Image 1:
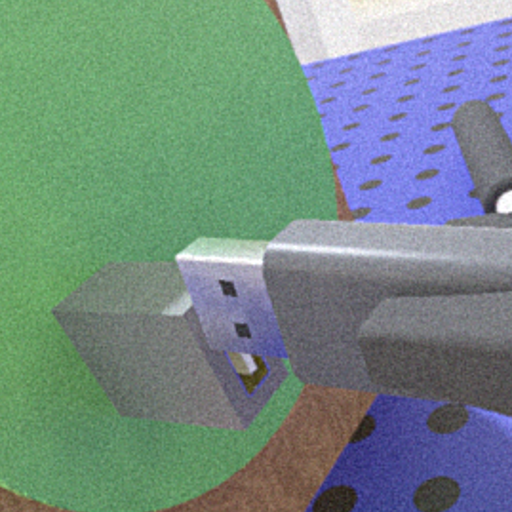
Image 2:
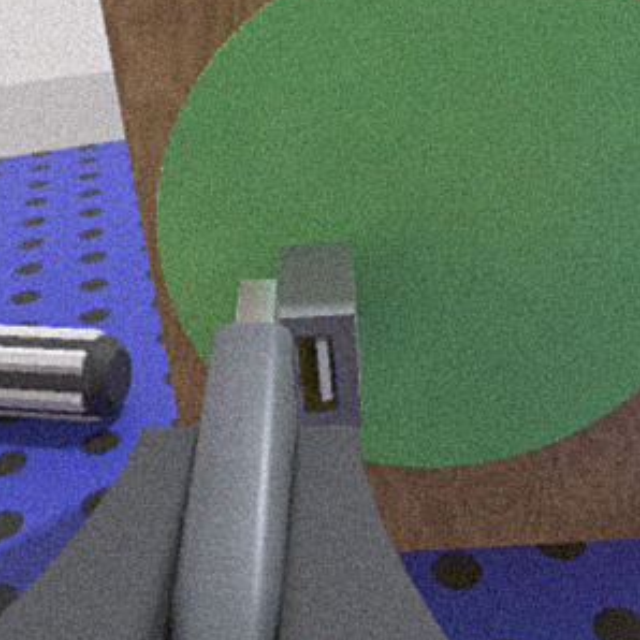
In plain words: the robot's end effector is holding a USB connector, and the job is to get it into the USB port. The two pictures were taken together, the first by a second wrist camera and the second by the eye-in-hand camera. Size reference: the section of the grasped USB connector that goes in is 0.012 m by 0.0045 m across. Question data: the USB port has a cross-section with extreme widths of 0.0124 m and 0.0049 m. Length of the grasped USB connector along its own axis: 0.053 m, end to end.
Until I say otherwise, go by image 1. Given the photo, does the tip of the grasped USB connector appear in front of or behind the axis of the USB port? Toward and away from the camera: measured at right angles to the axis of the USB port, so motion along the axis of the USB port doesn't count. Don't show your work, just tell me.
in front
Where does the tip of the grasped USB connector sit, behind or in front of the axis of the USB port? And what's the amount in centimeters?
1.3 cm in front
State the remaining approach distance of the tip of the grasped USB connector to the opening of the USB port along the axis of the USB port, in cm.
0.5 cm
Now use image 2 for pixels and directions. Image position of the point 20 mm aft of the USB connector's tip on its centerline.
[252, 427]
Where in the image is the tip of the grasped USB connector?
[261, 318]
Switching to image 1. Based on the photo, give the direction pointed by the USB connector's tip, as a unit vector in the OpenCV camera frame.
[-0.92, -0.09, 0.38]
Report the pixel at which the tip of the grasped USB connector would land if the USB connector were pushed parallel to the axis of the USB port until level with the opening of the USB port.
[167, 293]
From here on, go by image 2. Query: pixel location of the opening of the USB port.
[317, 375]
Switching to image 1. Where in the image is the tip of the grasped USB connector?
[204, 294]
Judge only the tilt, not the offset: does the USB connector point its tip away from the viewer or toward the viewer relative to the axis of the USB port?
toward
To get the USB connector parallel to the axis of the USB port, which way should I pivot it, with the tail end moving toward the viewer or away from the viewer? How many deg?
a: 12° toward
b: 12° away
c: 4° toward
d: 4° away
c
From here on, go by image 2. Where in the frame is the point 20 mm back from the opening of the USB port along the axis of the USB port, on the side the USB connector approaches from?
[314, 471]
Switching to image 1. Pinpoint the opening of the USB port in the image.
[240, 347]
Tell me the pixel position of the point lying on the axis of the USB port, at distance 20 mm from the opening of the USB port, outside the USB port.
[376, 355]
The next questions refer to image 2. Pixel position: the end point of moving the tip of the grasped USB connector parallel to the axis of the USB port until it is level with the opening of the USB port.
[264, 297]
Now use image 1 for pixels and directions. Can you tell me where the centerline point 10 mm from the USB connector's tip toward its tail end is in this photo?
[281, 301]
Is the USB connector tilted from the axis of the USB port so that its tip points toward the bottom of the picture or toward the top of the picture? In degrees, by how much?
3° up
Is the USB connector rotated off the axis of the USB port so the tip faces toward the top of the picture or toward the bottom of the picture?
up
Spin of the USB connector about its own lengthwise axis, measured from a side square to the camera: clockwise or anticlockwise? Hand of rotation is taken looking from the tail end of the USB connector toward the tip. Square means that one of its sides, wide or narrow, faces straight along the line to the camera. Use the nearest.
anticlockwise
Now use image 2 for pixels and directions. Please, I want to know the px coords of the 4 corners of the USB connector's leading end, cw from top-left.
[240, 278], [277, 277], [280, 355], [246, 356]
